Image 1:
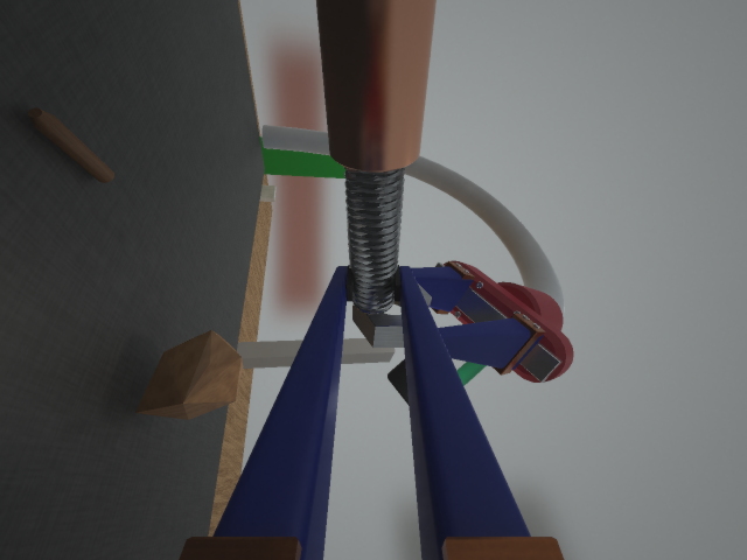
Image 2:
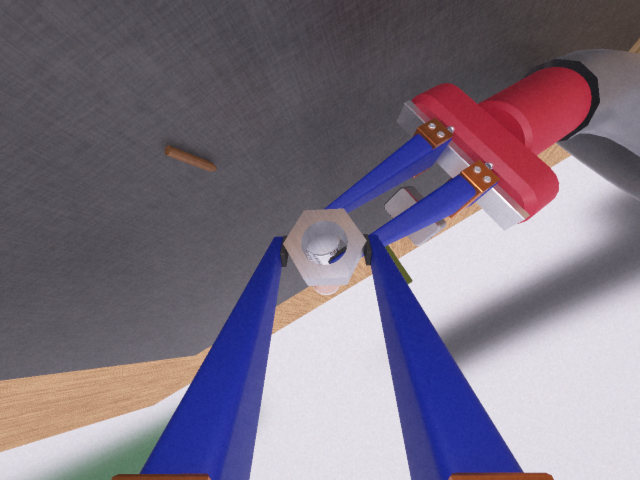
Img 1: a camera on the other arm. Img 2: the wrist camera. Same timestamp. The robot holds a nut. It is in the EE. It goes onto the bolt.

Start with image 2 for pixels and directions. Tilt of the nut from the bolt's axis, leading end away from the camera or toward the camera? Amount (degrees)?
Toward, 2°

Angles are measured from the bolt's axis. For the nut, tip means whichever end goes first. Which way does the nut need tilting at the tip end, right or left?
Left

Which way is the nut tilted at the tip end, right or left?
Right

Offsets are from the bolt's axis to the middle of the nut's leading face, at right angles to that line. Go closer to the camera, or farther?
Farther.

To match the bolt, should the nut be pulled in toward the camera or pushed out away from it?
Pushed out

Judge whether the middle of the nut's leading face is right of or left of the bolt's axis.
Right

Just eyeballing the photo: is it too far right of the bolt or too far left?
It's too far right.
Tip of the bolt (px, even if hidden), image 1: [373, 298]
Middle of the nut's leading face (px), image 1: [393, 297]
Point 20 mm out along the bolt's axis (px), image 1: [373, 325]
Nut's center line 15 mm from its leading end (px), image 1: [389, 317]
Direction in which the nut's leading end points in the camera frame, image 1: [0.07, -0.72, -0.69]
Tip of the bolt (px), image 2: [320, 237]
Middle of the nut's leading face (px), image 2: [326, 253]
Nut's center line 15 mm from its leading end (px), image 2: [324, 243]
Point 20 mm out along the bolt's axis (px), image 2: [319, 223]
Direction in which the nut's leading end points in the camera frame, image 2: [0.08, 0.37, 0.92]
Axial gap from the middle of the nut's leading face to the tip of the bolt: 2 mm
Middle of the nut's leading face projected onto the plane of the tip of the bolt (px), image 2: [326, 254]
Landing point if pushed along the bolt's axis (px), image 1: [393, 294]
